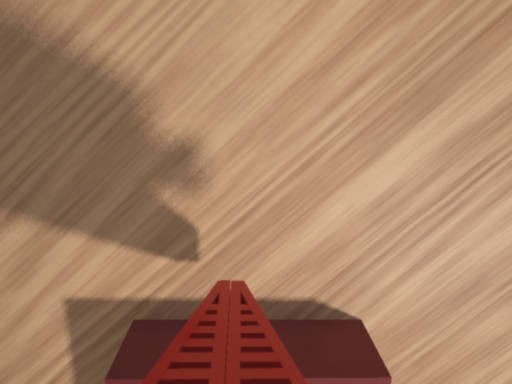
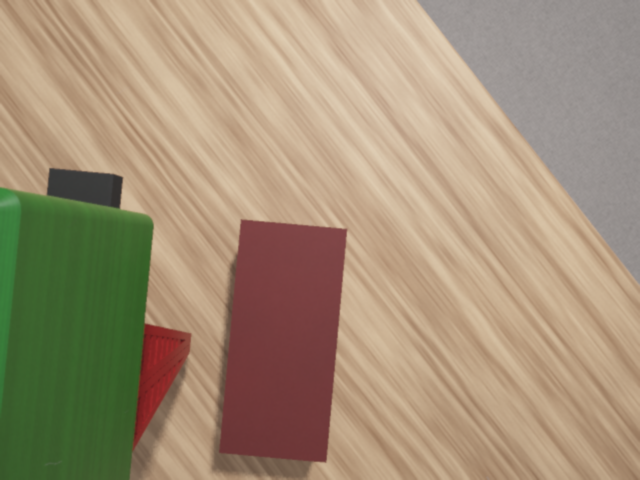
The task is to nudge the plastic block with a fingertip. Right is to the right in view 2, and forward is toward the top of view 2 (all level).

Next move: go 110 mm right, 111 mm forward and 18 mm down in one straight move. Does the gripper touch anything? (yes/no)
yes
